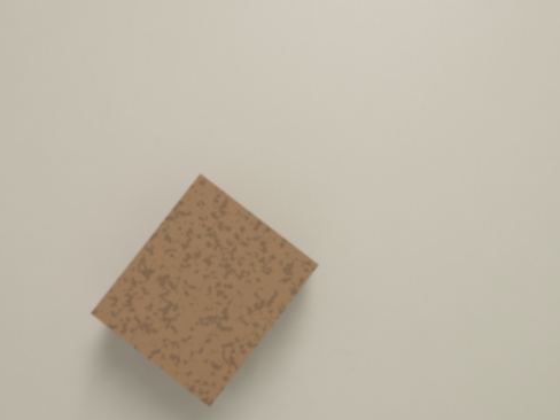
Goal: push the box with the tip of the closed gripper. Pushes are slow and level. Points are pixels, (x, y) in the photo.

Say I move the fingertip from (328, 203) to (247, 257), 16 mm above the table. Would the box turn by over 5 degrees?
No
